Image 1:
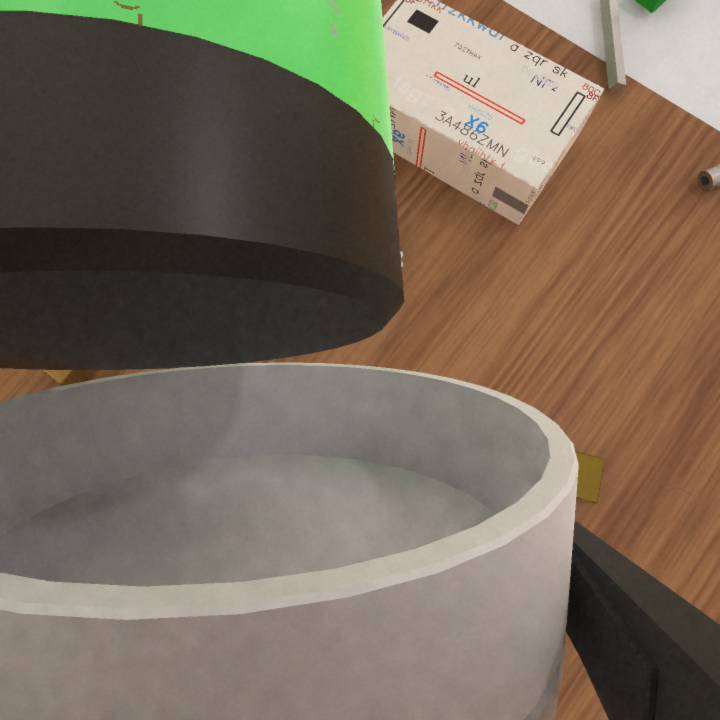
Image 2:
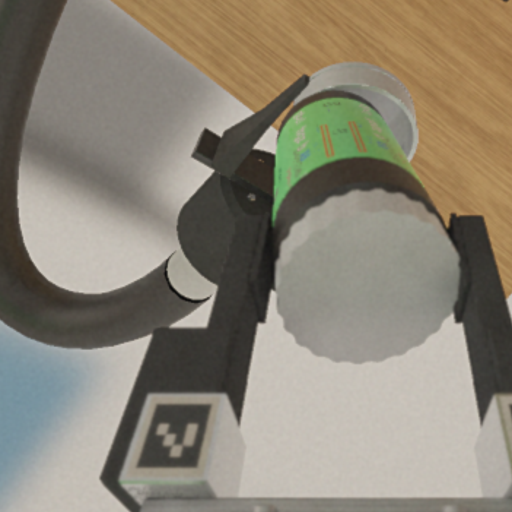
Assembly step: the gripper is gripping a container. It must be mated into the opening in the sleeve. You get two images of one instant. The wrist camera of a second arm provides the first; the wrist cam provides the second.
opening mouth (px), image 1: (248, 422)
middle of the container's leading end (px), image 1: (134, 340)
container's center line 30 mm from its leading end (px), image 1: (127, 71)
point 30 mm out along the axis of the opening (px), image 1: (237, 139)
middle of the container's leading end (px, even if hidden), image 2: (333, 143)
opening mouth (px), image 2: (353, 140)
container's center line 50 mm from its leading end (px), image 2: (344, 188)
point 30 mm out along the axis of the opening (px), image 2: (352, 178)
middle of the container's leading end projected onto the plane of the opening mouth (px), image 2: (333, 132)
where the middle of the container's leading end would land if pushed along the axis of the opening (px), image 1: (140, 429)
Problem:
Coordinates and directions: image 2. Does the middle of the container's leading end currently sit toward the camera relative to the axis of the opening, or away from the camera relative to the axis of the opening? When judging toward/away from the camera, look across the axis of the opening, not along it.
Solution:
toward
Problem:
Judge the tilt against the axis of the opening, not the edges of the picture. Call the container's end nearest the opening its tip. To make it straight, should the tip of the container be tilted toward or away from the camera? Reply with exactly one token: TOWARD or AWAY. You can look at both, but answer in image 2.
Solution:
TOWARD
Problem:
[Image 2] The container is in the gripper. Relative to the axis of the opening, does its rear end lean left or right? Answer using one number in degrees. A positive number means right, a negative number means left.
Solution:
8
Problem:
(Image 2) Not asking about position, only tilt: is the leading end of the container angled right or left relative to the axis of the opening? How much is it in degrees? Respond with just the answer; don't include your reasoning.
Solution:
left, 8°
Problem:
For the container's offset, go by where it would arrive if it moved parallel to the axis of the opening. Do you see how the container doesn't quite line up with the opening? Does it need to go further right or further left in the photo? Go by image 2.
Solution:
It needs to go further right.
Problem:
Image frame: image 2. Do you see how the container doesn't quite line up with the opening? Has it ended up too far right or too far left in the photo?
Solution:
It's ended up too far left.
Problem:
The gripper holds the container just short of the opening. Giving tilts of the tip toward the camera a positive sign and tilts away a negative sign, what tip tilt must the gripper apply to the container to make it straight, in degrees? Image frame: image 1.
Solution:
-18°
